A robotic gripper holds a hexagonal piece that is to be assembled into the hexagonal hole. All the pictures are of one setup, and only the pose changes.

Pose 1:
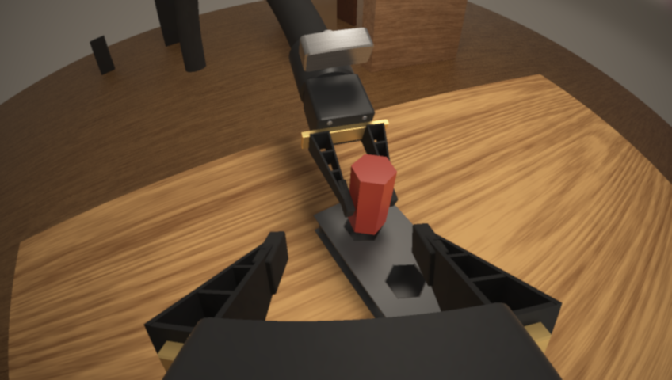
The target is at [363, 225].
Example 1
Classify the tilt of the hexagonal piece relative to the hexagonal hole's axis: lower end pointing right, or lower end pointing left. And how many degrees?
1° left

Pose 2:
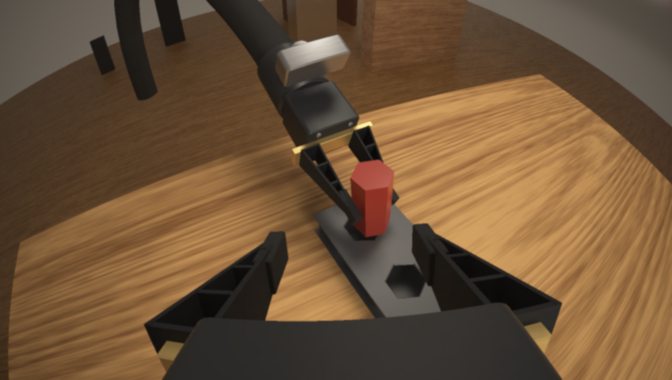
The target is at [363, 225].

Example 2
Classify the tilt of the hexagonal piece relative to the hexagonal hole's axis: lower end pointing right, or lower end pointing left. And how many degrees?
5° right

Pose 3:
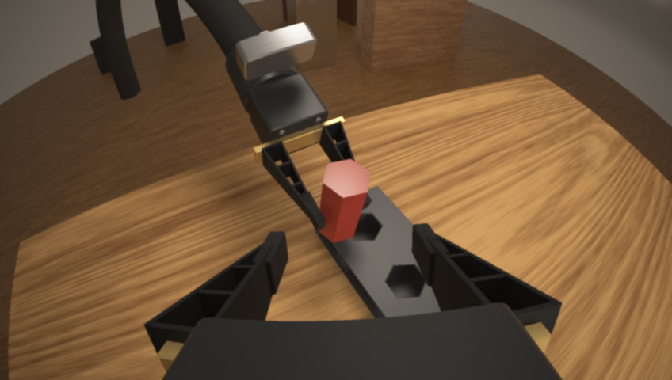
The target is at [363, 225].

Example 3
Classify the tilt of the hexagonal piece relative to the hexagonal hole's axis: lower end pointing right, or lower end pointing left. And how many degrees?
6° left
